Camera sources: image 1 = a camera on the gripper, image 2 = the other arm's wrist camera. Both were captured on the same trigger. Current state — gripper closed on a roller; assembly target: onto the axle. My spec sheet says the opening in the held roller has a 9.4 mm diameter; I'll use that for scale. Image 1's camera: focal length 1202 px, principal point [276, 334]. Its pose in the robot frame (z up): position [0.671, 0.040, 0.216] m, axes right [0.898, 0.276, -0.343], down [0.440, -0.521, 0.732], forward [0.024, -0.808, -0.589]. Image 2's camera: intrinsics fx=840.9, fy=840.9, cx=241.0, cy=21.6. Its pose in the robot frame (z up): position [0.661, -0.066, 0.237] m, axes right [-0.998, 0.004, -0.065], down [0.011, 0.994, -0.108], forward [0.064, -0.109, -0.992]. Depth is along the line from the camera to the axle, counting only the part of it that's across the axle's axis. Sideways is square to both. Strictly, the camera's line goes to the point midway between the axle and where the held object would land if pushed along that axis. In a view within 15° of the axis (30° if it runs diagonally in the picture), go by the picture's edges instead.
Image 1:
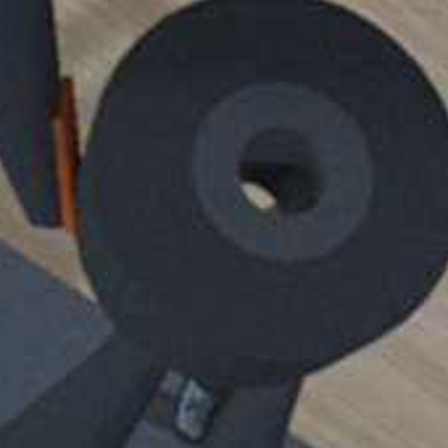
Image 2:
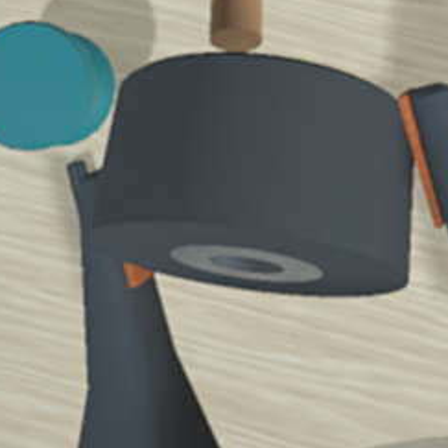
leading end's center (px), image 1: [242, 222]
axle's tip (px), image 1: [284, 231]
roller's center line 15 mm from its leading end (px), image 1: [272, 184]
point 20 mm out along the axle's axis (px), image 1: [309, 177]
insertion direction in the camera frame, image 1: [-0.13, 0.22, 0.97]
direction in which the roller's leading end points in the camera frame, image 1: [-0.24, 0.18, 0.95]
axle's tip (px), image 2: [235, 40]
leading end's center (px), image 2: [265, 112]
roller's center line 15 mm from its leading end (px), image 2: [250, 225]
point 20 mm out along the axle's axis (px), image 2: [232, 173]
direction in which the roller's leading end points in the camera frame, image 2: [0.13, -0.89, 0.44]
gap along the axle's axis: 13.6 mm
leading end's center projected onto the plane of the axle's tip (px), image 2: [266, 21]
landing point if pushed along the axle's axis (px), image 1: [231, 256]
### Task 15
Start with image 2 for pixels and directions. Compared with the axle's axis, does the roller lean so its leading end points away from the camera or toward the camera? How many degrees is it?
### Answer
toward, 1°
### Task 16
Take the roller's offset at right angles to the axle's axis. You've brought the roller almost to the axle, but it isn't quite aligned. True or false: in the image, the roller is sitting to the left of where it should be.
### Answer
False
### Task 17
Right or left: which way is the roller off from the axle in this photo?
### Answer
It's off to the right.
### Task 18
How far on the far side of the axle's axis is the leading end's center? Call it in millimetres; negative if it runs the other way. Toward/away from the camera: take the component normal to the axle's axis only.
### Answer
-6.4
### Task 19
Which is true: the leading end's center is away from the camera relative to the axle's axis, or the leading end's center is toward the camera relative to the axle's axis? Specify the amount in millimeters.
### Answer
toward, 6.4 mm
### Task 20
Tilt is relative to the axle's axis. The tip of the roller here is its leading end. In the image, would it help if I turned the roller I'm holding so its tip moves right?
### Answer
No
